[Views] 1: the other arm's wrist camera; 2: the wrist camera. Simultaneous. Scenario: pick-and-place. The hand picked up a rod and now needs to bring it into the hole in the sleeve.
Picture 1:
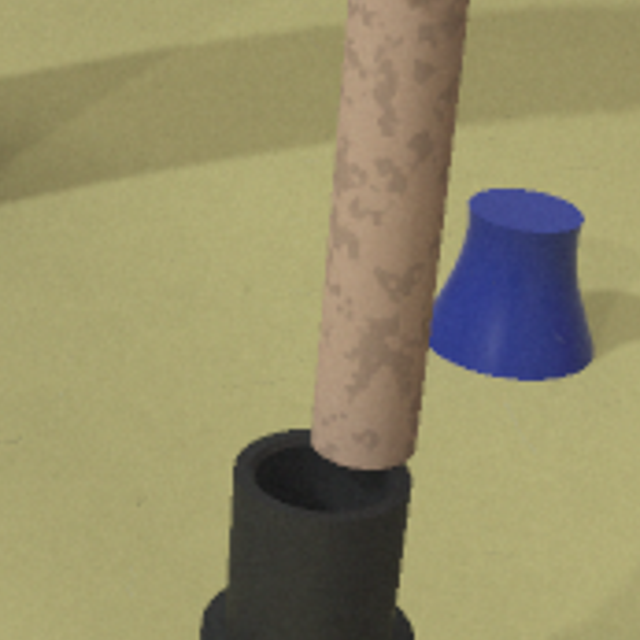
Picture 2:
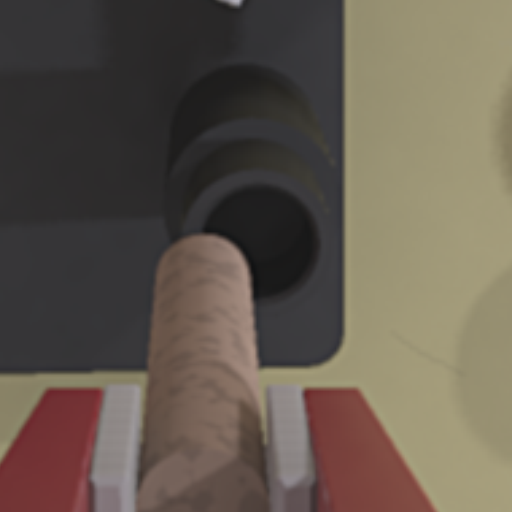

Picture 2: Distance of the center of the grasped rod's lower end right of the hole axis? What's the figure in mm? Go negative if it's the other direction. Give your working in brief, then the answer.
Tip at (202, 280), hole at (257, 245)
Gap along the axis ≈ 0.1 mm
Pushed straight in, it lands at (202, 279)
Its miss has a component of 54.6 px left
Scale that way ≈ 10.59 px/mm
Offset = 54.6 / 10.59 = 5.2 mm
So: -5.2
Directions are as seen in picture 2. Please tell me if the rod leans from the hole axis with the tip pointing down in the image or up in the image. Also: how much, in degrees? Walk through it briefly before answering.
Tip at (202, 280)
50 mm back along its center line: (202, 471)
If it were straight, that would be at (202, 471)
The difference has a component of 0.0 px down in the image
At about 13.8 px/mm, that's 0.0 / 13.8 = 0.0 mm
Its rear end leans asin(0.0 / 50) = 0° that way
So: 0°
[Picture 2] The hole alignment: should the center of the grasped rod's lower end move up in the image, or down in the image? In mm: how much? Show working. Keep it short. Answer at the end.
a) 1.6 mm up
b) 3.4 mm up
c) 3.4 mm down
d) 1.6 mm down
Tip at (202, 280), hole at (257, 245)
Gap along the axis ≈ 0.1 mm
Pushed straight in, it lands at (202, 279)
Its miss has a component of 34.6 px down in the image
Scale that way ≈ 10.32 px/mm
Offset = 34.6 / 10.32 = 3.4 mm
So: b
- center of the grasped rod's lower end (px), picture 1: (363, 442)
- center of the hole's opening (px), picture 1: (323, 472)
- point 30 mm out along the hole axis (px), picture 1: (355, 118)
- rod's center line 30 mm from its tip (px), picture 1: (399, 98)
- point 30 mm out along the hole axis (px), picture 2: (268, 338)
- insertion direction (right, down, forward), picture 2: [0.00, -0.30, 0.95]
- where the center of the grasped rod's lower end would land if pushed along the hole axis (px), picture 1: (363, 443)
